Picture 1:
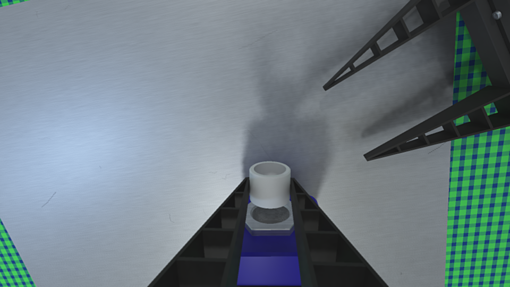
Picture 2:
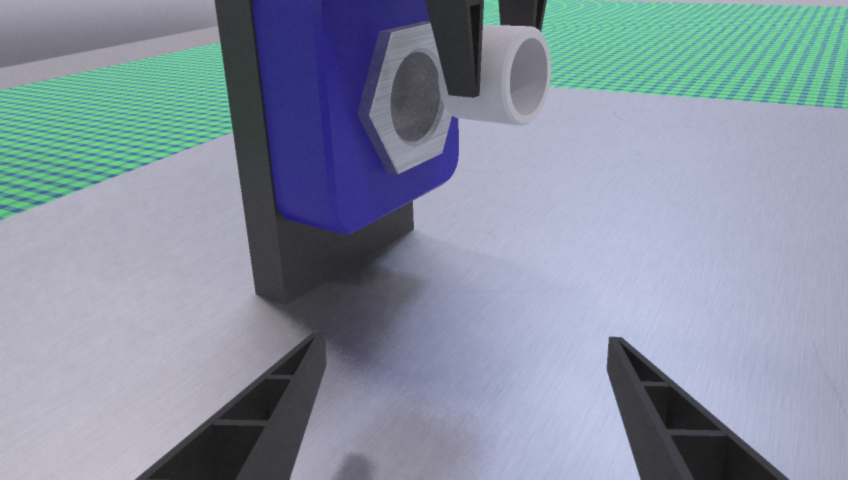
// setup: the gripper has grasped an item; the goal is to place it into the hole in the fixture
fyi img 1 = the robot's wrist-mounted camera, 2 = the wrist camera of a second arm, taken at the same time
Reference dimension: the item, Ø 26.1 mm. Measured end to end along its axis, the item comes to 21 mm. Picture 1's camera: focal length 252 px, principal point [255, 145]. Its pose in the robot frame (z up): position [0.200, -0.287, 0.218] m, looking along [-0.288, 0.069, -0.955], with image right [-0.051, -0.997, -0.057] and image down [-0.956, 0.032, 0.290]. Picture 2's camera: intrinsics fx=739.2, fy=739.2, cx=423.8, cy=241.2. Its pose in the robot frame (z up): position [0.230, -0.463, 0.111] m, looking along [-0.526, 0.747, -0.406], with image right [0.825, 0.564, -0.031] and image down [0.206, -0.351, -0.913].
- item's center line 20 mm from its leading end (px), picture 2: [527, 77]
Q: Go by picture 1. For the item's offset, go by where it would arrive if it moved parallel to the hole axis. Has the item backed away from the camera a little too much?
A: No
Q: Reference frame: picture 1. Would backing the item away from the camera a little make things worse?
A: No
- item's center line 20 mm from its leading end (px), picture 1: [269, 169]
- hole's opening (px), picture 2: [419, 97]
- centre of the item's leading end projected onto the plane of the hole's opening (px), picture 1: [270, 218]
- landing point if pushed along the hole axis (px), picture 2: [418, 67]
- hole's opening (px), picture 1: [270, 211]
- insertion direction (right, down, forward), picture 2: [-0.83, -0.21, 0.53]
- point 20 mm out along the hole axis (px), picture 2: [477, 105]
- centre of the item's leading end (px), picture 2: [465, 72]
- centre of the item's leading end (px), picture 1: [269, 197]
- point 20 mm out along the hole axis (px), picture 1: [269, 186]
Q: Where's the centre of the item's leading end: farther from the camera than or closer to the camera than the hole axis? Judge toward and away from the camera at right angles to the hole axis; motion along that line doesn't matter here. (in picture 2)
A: closer
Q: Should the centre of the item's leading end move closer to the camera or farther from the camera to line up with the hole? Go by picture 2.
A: farther
